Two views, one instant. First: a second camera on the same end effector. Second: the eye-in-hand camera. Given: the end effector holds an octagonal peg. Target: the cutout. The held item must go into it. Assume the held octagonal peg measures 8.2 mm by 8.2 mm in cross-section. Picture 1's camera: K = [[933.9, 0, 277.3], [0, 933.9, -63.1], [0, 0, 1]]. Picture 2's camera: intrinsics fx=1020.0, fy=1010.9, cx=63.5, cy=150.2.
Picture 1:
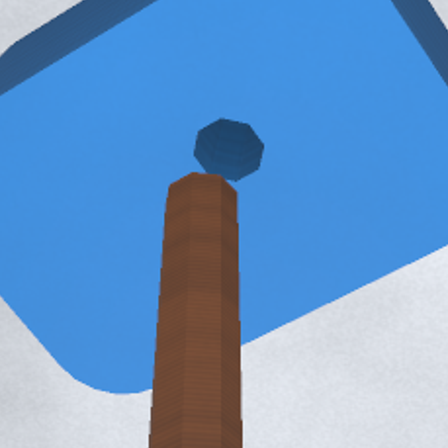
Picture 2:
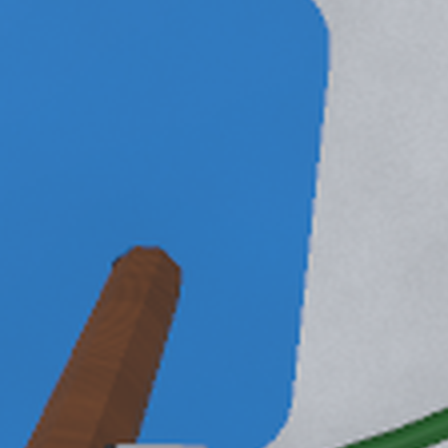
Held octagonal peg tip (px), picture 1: [201, 198]
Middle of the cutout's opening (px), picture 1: [228, 150]
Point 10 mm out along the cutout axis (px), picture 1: [218, 195]
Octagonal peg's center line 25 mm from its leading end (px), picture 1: [196, 389]
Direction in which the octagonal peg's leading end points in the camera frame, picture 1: [-0.05, -0.50, 0.87]
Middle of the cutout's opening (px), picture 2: [143, 276]
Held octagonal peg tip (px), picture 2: [147, 278]
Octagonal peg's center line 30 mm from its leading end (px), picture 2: [103, 394]
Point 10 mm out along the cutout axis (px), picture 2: [150, 308]
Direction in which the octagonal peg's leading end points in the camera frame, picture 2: [0.22, -0.25, 0.94]
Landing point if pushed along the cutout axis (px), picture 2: [142, 254]
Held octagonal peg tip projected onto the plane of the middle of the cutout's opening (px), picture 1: [210, 162]

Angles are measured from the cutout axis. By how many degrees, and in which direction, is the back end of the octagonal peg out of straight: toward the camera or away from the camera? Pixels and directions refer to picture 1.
10°, away from the camera

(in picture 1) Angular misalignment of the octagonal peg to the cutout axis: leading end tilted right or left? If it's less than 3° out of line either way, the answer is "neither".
Left

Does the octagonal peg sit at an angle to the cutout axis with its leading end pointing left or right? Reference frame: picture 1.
Left

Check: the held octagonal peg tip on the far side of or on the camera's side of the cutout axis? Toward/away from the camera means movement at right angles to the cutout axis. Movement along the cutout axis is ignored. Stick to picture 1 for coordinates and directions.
Far side

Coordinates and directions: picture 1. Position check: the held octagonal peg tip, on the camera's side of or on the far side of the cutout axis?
Far side
